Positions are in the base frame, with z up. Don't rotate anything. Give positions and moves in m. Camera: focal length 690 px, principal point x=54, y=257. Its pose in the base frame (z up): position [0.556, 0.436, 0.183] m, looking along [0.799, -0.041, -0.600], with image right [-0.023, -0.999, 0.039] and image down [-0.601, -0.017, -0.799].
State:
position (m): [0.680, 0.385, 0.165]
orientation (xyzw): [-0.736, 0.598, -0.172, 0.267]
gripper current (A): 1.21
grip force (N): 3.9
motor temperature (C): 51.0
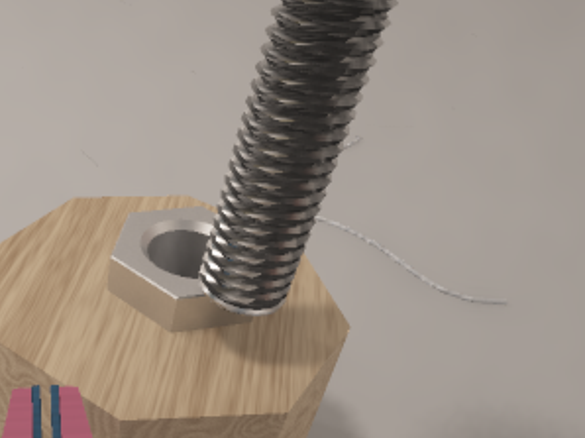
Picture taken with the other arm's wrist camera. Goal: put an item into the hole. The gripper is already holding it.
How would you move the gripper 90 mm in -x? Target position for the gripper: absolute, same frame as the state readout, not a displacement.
[0.590, 0.385, 0.165]

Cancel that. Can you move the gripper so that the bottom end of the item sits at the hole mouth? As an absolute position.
[0.700, 0.392, 0.162]
